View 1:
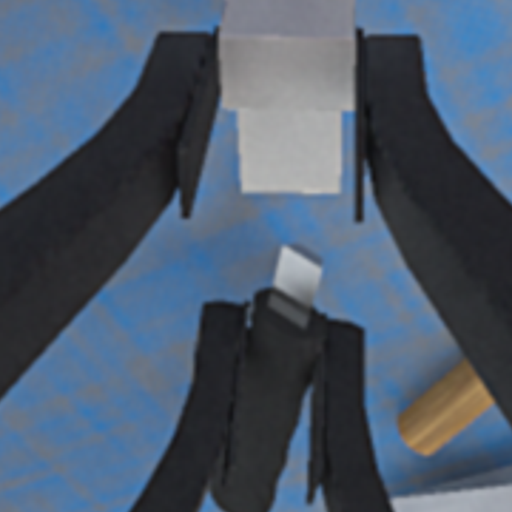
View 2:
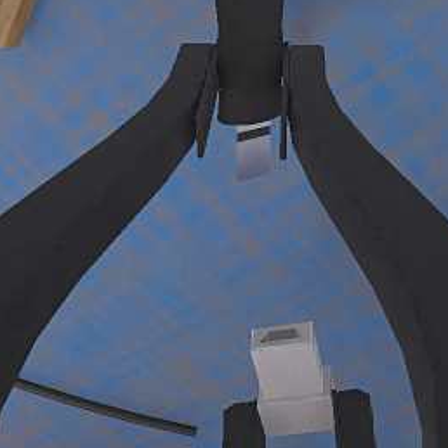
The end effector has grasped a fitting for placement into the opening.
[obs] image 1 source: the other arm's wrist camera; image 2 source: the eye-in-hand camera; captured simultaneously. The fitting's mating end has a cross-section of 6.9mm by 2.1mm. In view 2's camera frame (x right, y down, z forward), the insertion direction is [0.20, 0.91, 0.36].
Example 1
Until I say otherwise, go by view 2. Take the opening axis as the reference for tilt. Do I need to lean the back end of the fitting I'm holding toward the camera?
No.
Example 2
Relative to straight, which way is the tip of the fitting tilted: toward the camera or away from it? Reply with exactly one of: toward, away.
away
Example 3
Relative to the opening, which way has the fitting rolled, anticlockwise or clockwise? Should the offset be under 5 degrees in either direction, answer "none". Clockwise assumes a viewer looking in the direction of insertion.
Anticlockwise
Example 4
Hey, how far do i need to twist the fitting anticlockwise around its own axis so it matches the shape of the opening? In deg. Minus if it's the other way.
-32
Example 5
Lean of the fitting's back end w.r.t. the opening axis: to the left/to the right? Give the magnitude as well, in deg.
Right, 11 degrees
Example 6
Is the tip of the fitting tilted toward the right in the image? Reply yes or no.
no
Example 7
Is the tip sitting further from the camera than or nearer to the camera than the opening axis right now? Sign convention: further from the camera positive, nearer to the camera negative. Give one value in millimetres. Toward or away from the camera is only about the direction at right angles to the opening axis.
15.0
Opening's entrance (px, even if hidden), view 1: (292, 177)
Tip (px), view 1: (306, 253)
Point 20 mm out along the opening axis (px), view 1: (294, 290)
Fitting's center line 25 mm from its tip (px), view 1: (276, 364)
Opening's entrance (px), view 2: (281, 335)
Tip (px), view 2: (250, 175)
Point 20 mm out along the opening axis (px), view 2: (260, 252)
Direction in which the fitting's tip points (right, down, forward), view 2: [0.00, 0.92, 0.38]
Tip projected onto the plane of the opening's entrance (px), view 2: (278, 288)
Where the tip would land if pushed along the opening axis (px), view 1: (304, 102)
